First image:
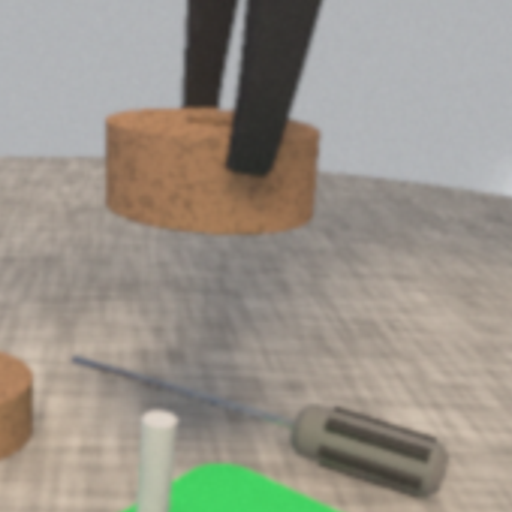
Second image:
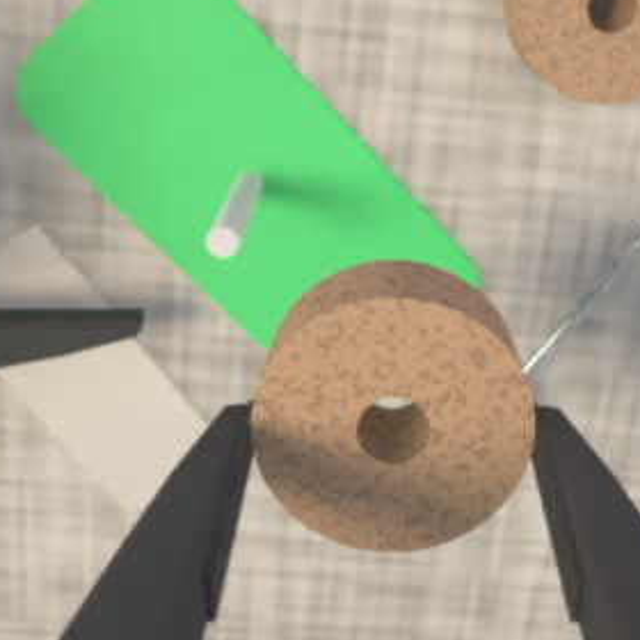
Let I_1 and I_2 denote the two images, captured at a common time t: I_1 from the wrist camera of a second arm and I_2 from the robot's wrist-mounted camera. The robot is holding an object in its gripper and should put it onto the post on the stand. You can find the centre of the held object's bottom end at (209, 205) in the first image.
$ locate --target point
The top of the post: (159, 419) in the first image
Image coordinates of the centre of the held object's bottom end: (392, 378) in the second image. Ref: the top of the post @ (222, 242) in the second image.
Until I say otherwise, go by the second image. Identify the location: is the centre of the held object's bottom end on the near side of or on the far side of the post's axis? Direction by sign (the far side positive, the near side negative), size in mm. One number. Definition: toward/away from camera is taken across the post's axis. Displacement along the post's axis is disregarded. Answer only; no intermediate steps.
8
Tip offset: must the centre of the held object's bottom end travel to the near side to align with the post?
yes
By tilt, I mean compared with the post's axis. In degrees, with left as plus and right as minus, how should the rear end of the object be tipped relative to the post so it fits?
-2°
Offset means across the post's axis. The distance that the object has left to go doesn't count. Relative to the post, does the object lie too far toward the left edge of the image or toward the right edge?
It lies too far toward the right edge.
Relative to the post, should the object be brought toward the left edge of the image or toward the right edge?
It should be brought toward the left edge.
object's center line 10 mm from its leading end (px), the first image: (211, 161)
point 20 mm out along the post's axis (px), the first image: (166, 321)
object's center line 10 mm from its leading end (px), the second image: (393, 405)
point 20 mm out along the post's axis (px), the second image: (206, 277)
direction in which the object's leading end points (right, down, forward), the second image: [-0.03, -0.28, 0.96]
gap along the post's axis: 34 mm
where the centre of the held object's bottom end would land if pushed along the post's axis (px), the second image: (387, 304)
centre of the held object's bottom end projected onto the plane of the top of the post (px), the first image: (197, 348)
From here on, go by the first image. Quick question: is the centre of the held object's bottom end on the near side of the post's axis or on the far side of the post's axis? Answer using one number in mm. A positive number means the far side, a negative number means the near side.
36
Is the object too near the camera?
No
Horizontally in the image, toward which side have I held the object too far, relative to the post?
The right.
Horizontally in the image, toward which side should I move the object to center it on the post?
The left.
